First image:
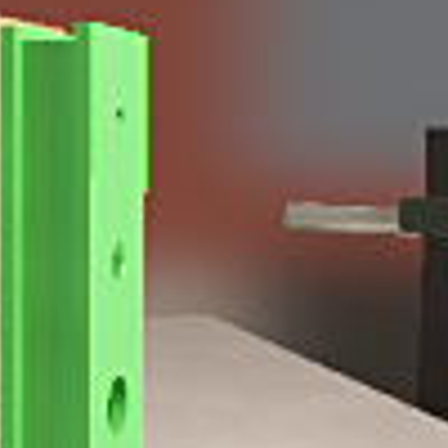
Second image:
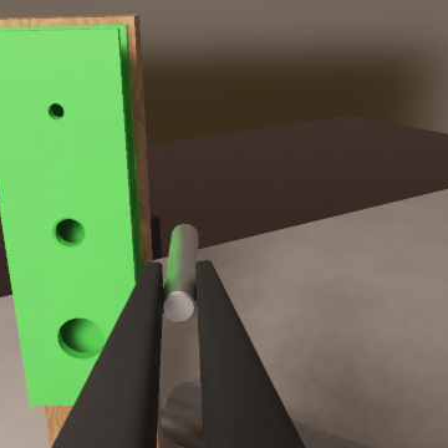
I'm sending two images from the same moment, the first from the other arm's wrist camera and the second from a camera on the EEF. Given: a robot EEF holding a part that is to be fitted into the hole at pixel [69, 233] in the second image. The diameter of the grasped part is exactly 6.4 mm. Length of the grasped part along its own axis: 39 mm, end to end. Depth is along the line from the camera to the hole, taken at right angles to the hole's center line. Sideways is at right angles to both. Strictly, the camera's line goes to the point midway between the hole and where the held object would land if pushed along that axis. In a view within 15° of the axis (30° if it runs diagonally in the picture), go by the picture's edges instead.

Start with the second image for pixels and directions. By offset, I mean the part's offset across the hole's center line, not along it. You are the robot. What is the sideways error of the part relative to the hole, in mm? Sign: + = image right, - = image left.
+28.3 mm
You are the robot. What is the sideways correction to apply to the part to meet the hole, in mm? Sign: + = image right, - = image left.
-28.3 mm
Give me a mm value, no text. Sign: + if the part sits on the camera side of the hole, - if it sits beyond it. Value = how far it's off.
22.4
